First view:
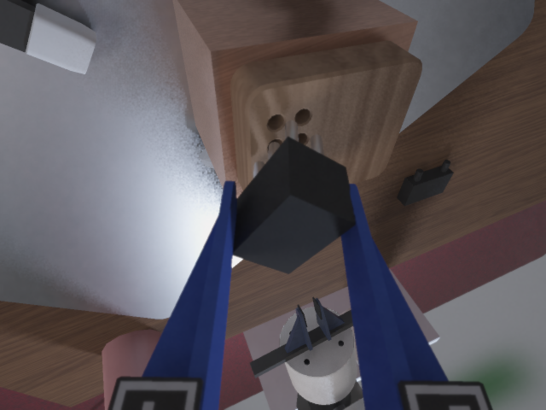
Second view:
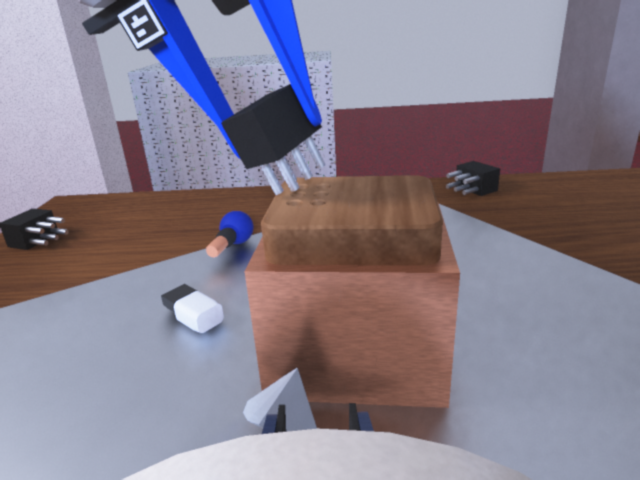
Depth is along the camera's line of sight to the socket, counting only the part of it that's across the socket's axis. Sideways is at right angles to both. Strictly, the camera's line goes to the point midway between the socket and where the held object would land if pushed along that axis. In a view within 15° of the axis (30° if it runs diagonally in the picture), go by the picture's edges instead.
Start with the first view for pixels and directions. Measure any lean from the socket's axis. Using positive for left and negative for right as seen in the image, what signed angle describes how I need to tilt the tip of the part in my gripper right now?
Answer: 20.0°
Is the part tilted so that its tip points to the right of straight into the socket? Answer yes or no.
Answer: yes
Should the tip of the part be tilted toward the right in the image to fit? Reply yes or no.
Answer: no
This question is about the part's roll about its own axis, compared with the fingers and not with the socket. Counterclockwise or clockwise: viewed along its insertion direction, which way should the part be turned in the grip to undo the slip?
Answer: It should be turned counterclockwise in the grip.
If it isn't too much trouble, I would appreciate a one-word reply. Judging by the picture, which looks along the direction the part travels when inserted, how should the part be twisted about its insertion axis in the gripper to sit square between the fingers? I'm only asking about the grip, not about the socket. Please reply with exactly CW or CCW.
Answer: CCW
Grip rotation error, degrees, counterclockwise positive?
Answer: -30.8°
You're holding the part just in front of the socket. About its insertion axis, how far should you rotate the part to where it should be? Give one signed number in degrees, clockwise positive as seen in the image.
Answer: -30.8°
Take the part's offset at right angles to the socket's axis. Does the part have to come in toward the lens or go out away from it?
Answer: out
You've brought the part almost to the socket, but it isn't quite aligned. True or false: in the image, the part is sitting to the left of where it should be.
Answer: True
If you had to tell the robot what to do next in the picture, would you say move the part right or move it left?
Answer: I'd say move it right.
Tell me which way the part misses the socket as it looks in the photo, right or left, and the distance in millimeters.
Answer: Left, 2.7 millimeters
